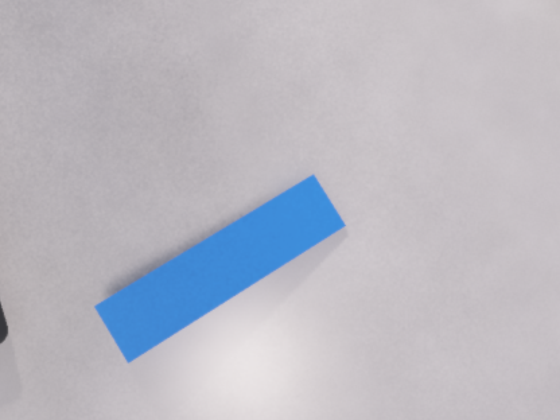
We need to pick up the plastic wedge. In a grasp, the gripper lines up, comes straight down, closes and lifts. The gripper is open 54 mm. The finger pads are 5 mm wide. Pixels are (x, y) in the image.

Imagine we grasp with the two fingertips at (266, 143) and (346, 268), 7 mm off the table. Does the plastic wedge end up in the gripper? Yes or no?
No
